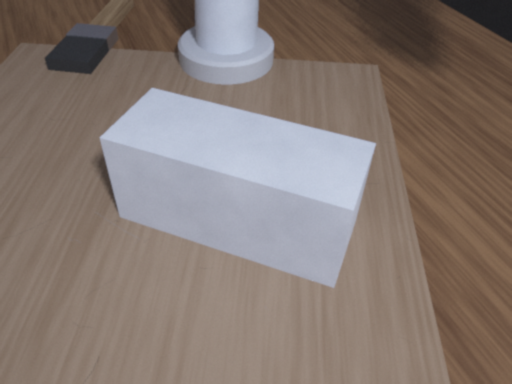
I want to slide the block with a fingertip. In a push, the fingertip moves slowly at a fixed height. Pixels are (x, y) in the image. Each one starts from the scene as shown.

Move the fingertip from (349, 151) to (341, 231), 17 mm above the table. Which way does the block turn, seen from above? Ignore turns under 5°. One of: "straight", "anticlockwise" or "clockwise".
clockwise

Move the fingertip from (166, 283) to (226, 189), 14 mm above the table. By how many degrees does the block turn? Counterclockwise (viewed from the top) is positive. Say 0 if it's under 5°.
-23
